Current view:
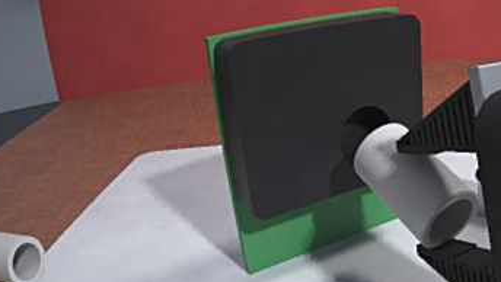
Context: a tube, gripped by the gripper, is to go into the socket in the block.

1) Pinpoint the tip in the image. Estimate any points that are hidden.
(382, 151)

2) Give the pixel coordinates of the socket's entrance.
(366, 136)

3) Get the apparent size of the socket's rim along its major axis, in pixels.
62 px

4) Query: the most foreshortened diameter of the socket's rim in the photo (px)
49 px

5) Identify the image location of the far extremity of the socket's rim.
(388, 146)

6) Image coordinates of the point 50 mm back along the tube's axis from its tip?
(449, 219)

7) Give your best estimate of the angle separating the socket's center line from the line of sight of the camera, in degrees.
37 degrees

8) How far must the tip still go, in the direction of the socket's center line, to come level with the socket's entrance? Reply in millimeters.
24.1 mm

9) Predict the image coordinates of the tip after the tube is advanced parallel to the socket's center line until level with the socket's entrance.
(354, 138)

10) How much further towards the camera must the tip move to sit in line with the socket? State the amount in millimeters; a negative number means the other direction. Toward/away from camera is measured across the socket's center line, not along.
-6.0

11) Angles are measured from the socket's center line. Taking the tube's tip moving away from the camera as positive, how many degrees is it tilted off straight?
-12°

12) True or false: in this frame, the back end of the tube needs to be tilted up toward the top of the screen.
True

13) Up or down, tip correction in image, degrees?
Down 16°
